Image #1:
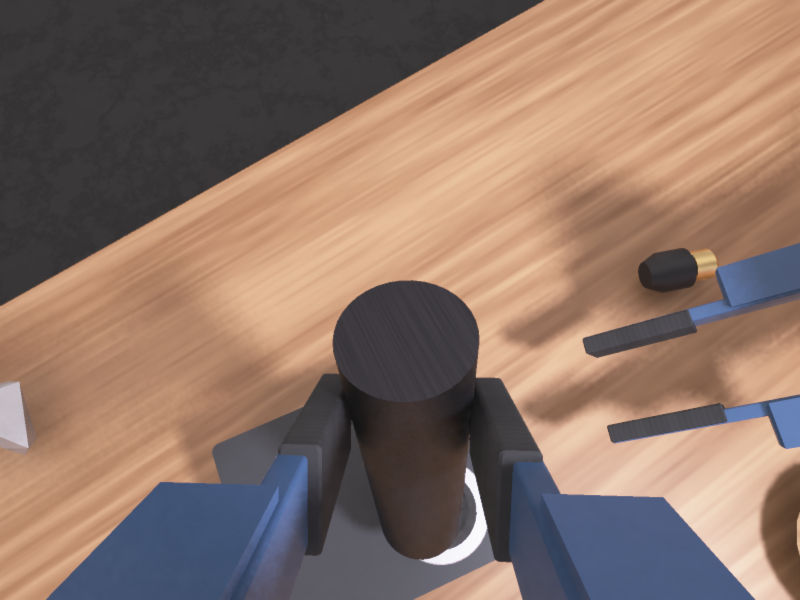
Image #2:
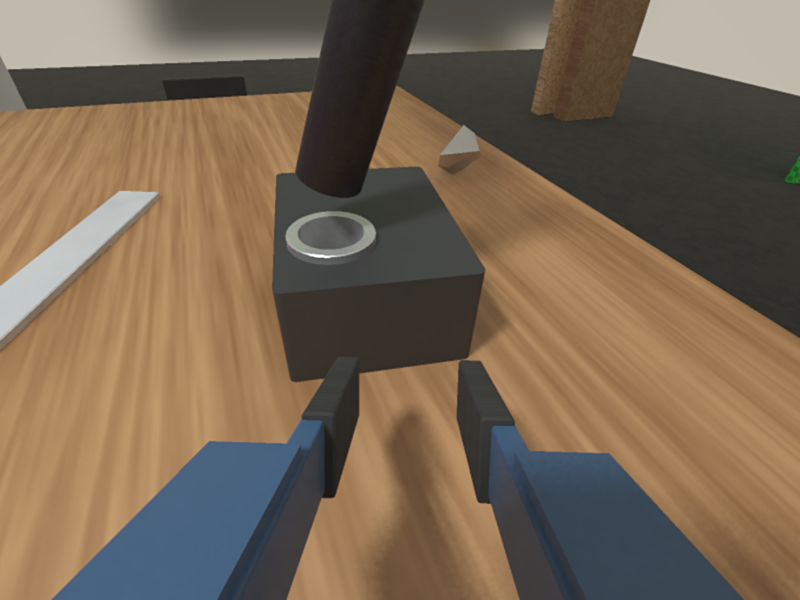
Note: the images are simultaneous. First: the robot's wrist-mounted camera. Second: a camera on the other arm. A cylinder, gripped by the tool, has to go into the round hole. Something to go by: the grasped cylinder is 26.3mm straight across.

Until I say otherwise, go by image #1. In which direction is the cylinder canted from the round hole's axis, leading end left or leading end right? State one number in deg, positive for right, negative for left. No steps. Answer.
1

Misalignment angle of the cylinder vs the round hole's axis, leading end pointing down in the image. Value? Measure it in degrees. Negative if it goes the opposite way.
18

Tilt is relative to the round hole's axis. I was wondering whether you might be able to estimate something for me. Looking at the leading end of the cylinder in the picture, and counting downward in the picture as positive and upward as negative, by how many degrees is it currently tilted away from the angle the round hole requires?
+18°

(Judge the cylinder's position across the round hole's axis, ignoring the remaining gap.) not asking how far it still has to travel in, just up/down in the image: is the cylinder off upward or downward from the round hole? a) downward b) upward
a

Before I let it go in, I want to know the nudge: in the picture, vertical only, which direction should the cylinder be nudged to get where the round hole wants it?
Up

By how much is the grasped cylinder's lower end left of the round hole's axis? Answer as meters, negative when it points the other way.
0.0070

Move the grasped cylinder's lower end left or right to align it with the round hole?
Right
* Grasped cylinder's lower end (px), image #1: (420, 516)
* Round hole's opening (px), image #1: (439, 509)
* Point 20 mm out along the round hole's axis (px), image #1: (441, 511)
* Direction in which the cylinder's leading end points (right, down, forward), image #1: [0.05, 0.62, 0.78]
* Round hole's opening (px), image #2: (331, 231)
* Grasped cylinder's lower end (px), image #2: (329, 178)
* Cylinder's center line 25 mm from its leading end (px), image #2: (346, 116)
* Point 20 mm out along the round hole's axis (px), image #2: (327, 185)
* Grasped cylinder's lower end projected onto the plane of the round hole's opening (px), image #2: (332, 223)
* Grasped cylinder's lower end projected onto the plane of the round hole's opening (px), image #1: (420, 514)

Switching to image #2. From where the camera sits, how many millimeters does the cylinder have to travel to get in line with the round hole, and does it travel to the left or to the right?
0.9 mm, to the left

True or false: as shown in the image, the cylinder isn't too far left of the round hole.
True
